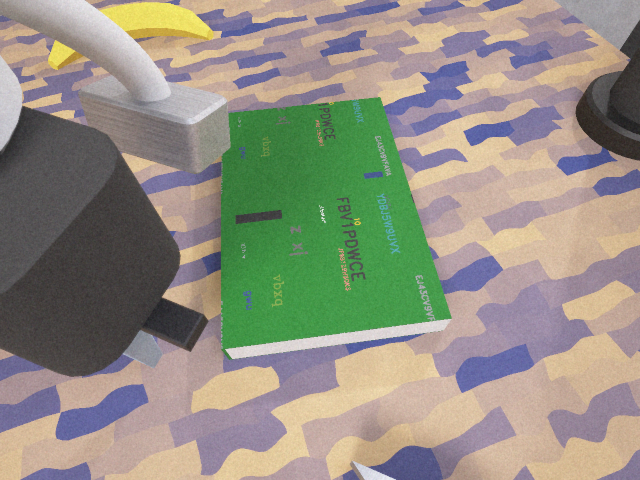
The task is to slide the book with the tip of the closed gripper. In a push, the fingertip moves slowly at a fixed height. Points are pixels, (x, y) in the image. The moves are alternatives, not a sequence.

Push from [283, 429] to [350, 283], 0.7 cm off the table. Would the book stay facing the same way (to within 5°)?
No

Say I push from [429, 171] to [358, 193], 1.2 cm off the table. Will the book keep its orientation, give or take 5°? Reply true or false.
true

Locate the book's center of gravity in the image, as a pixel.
[316, 207]

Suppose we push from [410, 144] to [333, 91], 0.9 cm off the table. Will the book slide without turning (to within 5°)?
No

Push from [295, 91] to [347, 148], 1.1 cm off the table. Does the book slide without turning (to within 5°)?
No.

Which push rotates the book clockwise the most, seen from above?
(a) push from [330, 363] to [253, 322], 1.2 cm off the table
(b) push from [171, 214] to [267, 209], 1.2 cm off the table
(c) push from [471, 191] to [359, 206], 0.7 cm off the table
(a)

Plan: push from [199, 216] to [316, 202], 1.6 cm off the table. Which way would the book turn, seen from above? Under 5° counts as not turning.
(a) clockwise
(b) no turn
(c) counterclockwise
b

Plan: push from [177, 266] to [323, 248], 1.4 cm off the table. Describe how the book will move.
It slides, and turns counterclockwise by about 25° (seen from above).

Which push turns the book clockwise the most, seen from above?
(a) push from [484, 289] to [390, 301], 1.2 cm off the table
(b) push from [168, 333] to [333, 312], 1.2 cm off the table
(a)
